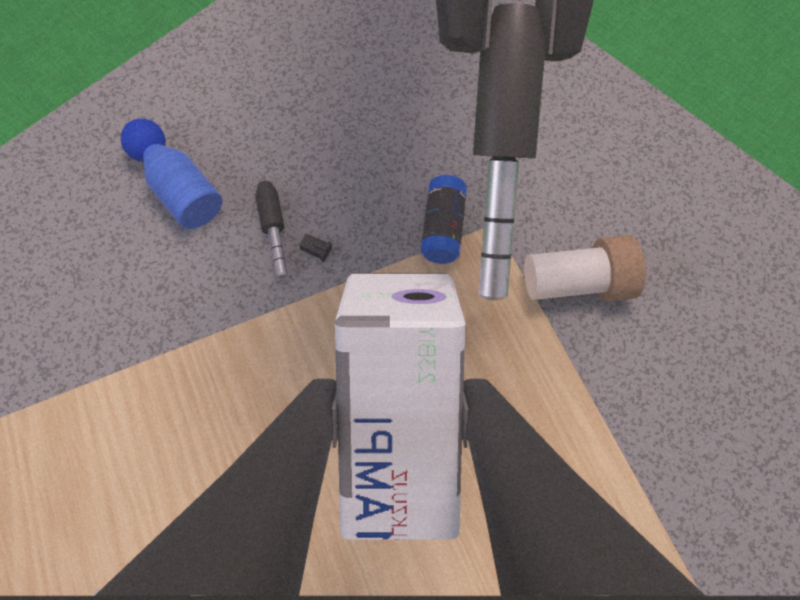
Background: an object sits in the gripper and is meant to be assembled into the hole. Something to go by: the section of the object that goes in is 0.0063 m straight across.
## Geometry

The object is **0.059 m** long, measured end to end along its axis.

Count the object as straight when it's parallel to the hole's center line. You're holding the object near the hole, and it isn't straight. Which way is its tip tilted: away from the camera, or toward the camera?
toward
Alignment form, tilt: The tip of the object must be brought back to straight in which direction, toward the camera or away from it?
The tip must be brought back 5° away from the camera.
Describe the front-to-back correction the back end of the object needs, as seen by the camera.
Leaning toward the camera
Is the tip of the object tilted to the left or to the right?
The tip is tilted to the left.
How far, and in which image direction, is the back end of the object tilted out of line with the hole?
3° to the right
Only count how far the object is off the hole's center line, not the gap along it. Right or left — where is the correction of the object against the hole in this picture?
Left
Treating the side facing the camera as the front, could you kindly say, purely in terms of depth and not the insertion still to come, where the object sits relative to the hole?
In front of it
